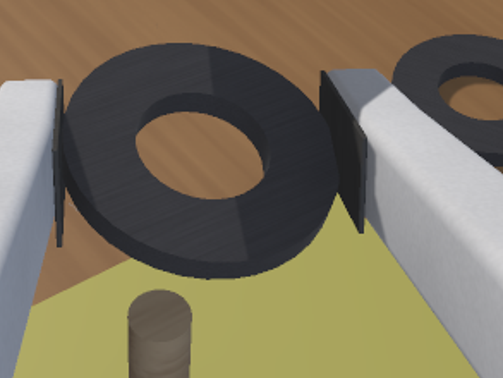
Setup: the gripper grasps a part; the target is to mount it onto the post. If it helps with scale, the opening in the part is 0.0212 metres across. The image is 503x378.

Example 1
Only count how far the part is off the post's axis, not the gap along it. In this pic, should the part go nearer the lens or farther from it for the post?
Nearer
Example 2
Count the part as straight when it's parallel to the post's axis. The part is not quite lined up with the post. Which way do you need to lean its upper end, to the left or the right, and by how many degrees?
To the left, 10°
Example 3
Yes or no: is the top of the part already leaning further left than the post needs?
no
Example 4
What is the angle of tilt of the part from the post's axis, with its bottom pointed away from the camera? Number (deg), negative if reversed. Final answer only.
5
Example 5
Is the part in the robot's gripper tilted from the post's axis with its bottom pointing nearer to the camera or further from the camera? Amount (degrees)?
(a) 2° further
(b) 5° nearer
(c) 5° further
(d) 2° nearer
c
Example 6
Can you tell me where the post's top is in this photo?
(159, 315)
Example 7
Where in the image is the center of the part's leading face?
(197, 163)
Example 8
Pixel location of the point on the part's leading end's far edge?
(200, 64)
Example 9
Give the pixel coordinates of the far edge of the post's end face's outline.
(160, 289)
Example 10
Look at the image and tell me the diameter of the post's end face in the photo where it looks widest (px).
64
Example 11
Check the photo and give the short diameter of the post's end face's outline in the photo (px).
52
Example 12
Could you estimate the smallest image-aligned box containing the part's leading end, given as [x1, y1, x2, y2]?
[59, 62, 331, 280]
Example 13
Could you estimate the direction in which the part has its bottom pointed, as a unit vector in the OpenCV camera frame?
[-0.19, 0.68, 0.71]
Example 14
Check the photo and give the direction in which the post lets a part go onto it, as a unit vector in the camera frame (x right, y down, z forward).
[-0.02, 0.75, 0.66]
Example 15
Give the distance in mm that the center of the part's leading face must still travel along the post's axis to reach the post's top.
17.4 mm
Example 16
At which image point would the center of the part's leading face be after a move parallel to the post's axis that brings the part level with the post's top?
(194, 236)
